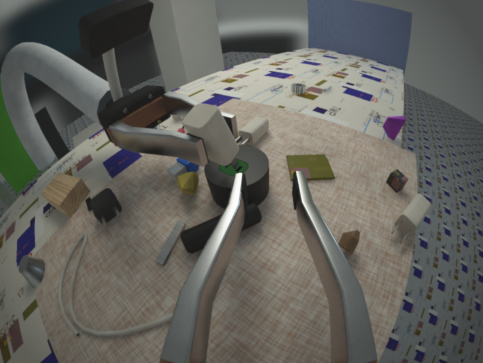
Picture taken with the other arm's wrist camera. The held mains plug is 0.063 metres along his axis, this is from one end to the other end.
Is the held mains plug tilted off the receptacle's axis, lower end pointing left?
No
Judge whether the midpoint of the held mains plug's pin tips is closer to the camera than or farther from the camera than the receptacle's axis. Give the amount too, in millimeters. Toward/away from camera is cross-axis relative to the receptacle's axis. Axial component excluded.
7.8 mm closer
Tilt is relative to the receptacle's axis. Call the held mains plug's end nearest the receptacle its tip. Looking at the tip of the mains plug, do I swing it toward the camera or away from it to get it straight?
Toward
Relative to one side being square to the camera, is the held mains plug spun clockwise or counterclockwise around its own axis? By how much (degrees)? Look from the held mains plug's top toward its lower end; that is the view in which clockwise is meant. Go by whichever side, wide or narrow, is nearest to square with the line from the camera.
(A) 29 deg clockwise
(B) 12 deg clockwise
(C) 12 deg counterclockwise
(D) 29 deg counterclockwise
D
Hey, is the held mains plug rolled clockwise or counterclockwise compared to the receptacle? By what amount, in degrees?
1 deg clockwise
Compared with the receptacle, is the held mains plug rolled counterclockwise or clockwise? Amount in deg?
1 deg clockwise
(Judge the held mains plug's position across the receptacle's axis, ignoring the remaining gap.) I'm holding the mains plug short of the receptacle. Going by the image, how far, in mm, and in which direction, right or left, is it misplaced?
1.9 mm, left
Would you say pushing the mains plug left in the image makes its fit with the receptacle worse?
Yes
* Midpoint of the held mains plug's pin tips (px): [230, 164]
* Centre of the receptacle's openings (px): [233, 166]
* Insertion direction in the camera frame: [0.10, 0.70, 0.71]
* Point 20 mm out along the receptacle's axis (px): [230, 149]
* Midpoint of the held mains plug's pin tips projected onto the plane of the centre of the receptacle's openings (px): [232, 172]
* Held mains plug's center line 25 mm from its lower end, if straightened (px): [226, 140]
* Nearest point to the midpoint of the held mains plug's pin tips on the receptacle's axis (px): [232, 158]
